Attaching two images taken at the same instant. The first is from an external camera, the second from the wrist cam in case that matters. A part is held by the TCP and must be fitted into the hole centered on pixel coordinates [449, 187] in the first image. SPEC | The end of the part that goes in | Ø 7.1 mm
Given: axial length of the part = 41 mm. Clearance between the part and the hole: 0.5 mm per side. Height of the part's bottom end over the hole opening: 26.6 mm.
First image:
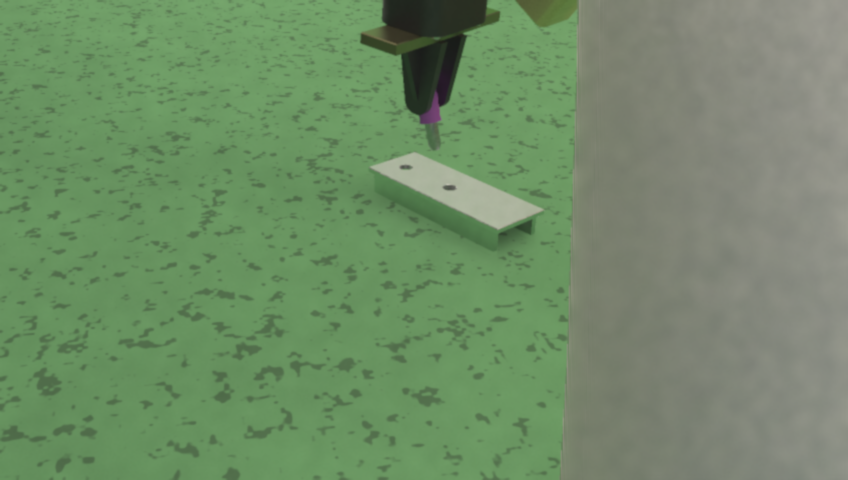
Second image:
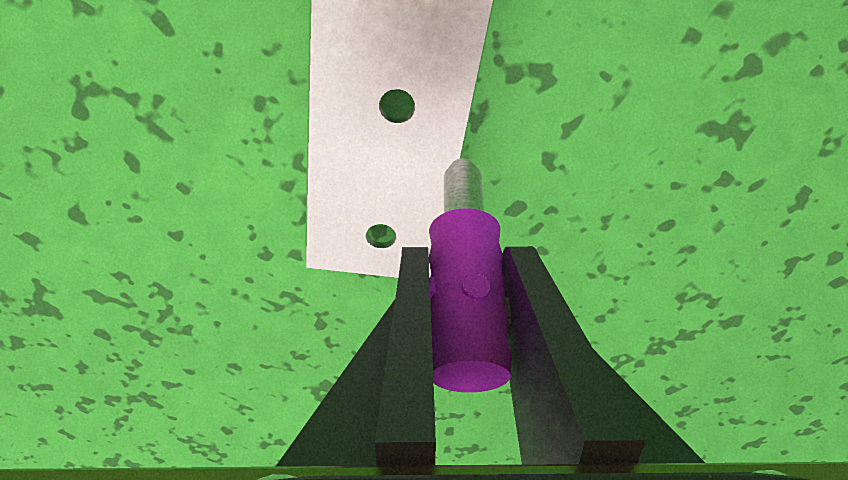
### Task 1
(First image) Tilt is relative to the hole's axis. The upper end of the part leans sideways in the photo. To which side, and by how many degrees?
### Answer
Left, 12°
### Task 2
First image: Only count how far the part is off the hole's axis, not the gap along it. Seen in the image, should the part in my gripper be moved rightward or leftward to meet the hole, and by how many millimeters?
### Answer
Rightward, 9 mm
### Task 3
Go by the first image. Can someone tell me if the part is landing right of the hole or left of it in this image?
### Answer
It's landing left of it.
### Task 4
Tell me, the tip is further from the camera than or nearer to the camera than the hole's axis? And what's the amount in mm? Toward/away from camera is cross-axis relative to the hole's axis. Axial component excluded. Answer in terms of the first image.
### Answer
10 mm nearer
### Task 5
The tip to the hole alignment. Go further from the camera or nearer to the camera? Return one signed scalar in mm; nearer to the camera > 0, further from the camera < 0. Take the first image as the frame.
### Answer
-10
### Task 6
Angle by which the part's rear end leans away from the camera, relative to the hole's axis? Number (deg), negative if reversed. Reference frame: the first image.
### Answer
11
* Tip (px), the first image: (435,149)
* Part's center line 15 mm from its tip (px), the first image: (430,122)
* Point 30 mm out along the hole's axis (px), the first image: (452,137)
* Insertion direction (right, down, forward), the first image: [-0.03, 0.89, 0.46]
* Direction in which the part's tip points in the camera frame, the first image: [0.18, 0.94, 0.28]
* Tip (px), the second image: (462,166)
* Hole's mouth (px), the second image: (397,106)
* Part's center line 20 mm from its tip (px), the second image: (465,253)
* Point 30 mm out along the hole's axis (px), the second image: (390,170)
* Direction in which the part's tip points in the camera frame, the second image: [0.02, -0.79, 0.61]
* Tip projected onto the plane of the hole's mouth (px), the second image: (454,110)
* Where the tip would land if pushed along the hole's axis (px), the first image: (433,194)
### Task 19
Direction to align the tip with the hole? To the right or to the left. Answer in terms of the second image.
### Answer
Left
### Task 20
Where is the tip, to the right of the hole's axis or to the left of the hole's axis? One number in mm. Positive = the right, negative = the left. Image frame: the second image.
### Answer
13
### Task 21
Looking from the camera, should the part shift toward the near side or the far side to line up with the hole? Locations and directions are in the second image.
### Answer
Near side
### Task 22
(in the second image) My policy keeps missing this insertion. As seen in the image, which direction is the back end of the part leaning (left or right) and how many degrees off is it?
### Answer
Left, 2 degrees
